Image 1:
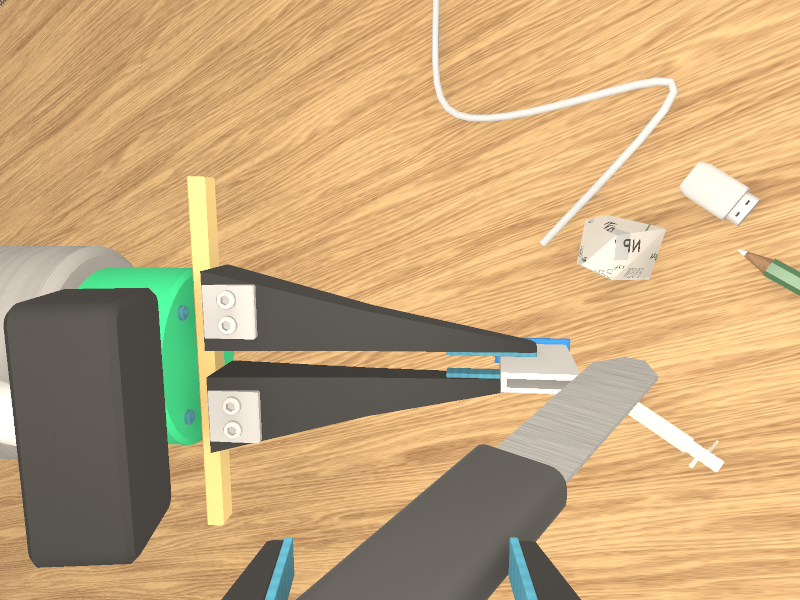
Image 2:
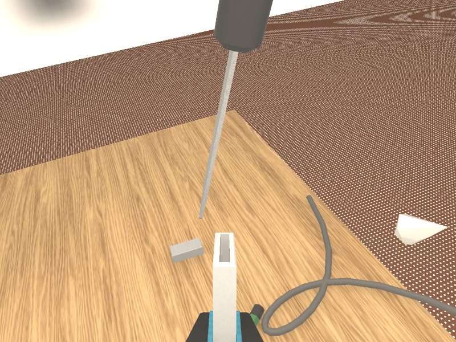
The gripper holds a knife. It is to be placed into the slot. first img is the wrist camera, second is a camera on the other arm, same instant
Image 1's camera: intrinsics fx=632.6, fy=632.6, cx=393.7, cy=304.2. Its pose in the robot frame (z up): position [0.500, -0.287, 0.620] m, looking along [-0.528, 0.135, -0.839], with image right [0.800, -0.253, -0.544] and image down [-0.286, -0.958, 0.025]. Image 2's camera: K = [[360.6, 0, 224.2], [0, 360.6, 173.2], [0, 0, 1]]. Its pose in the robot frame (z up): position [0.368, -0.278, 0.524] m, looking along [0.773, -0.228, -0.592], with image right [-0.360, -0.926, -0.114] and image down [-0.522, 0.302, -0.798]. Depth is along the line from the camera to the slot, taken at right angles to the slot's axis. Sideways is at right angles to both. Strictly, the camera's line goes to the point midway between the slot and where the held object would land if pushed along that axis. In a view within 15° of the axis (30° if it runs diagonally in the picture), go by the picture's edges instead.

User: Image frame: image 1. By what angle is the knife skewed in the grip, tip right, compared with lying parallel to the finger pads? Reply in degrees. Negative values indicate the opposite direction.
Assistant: 39

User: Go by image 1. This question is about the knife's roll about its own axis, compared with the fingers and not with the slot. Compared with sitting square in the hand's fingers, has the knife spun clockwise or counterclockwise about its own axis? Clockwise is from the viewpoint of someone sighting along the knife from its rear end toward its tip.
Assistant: Counterclockwise

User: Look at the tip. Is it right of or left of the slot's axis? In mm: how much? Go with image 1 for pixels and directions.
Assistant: Right, 25.4 mm

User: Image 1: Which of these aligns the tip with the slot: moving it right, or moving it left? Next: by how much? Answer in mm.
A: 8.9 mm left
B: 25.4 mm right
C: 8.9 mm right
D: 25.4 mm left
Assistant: D

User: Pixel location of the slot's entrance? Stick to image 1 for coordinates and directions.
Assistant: [540, 384]

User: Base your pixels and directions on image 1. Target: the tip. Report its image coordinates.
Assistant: [635, 359]

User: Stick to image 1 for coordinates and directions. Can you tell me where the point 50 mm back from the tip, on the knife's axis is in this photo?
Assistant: [550, 444]

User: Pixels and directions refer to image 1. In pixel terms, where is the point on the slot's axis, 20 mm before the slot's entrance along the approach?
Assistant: [546, 407]

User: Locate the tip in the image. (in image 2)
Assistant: [200, 212]

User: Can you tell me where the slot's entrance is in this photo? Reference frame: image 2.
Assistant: [224, 246]

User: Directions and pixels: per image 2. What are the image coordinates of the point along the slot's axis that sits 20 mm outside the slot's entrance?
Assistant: [224, 175]

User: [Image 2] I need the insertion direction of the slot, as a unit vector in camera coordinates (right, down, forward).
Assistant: [0.00, 0.98, 0.21]

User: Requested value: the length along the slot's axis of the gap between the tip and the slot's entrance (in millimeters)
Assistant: 1.6 mm

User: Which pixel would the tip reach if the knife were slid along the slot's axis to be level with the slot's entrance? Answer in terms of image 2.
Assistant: [200, 217]

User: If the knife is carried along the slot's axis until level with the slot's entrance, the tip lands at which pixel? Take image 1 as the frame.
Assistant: [634, 358]

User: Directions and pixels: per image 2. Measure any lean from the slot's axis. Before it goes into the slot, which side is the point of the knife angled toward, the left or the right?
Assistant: It's angled toward the left.

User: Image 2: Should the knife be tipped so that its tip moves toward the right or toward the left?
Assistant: Its tip should move toward the right.

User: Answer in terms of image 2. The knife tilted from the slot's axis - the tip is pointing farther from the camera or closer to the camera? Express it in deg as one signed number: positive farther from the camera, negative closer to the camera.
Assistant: 32

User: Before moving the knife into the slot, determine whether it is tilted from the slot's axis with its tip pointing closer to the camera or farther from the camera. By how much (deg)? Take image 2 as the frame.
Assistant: Farther, 32°
